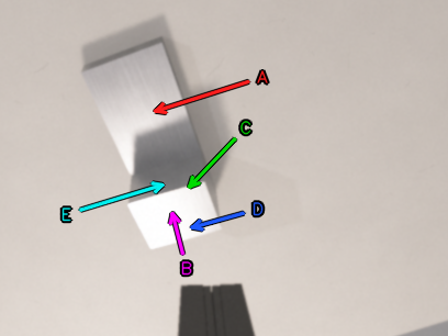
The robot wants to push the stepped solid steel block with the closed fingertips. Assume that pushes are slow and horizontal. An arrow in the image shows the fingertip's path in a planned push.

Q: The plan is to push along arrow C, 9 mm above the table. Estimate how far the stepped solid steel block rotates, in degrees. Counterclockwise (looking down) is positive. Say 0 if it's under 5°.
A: -29
